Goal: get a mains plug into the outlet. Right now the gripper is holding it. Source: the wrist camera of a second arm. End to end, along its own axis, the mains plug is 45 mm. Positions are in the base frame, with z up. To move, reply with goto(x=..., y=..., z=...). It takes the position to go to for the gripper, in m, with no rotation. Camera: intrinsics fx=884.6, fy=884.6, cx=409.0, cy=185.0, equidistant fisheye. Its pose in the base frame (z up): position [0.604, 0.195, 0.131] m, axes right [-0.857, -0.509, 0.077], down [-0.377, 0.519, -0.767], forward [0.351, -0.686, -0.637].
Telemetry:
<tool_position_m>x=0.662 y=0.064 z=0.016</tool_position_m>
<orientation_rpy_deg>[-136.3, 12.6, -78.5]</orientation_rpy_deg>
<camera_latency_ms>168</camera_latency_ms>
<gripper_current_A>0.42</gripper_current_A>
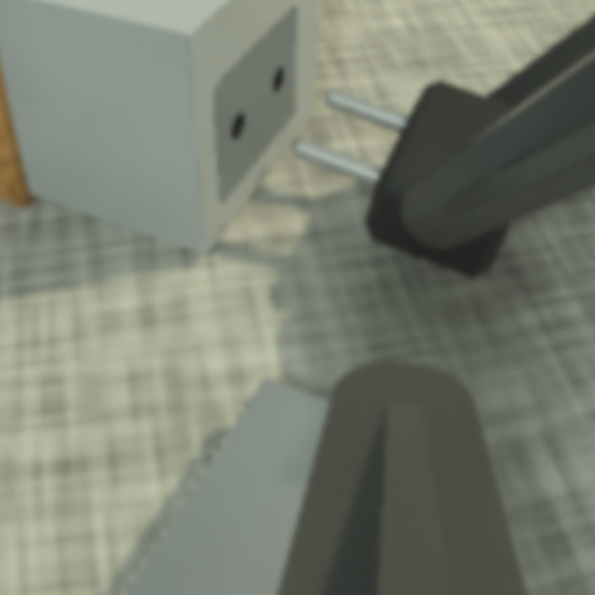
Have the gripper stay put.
goto(x=0.662, y=0.064, z=0.016)
